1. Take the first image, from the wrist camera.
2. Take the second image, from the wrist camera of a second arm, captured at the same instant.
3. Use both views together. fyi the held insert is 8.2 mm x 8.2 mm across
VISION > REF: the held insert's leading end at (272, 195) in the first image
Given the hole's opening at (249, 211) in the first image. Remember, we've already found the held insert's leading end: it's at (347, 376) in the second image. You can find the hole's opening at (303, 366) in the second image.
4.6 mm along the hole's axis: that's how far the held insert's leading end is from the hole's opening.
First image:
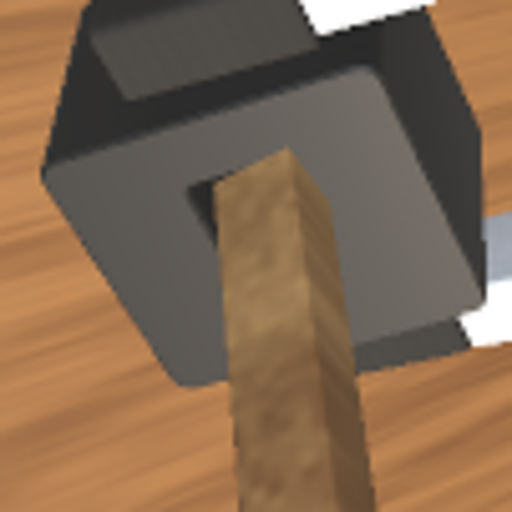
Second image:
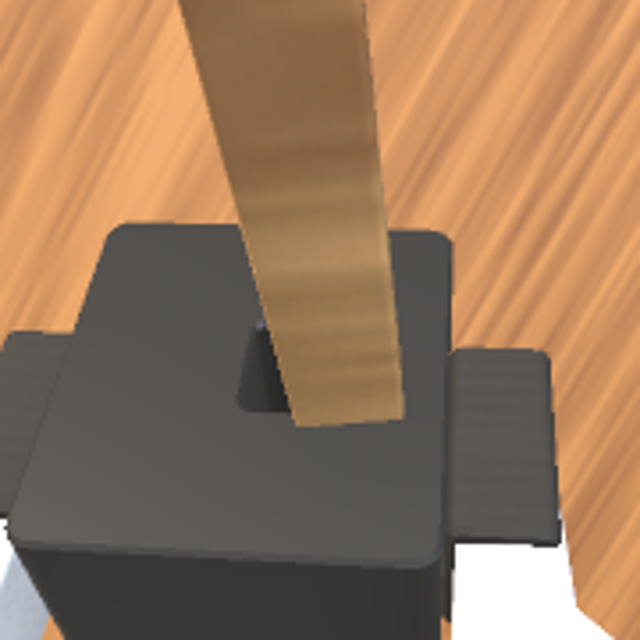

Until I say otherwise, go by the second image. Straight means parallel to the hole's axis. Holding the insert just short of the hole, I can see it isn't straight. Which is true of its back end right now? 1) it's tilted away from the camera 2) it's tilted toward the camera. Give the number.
2
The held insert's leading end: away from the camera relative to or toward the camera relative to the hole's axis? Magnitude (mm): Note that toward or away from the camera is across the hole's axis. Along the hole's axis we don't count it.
toward, 5.4 mm
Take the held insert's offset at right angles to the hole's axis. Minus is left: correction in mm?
-3.4 mm
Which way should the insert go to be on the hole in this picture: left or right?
left
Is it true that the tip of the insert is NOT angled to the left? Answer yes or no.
yes
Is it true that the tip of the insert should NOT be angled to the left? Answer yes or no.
no
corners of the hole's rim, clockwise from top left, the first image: (185, 189), (273, 163), (311, 232), (225, 257)
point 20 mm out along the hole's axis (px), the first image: (233, 351)
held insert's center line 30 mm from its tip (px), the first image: (298, 419)
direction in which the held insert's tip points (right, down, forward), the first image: [-0.12, -0.64, 0.76]
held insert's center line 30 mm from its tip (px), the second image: (293, 76)
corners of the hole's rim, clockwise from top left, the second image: (256, 323), (363, 326), (354, 412), (240, 408)
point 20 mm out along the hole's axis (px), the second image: (280, 180)
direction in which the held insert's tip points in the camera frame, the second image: [0.08, 0.57, 0.82]
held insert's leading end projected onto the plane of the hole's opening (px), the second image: (350, 413)
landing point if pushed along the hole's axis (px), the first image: (275, 165)
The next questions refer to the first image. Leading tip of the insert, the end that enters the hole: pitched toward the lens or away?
Away
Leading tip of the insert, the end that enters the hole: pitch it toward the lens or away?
Toward the lens
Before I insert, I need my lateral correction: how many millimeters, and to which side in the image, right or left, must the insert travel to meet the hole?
2.0 mm, left
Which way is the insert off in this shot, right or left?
It's off to the right.
